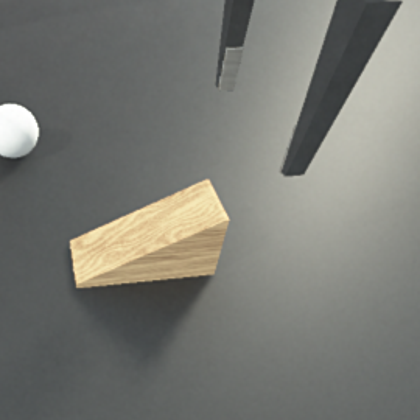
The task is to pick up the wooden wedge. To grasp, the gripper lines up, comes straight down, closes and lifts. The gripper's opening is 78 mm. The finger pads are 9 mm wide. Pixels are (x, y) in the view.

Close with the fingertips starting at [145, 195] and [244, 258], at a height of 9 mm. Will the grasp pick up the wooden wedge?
No.
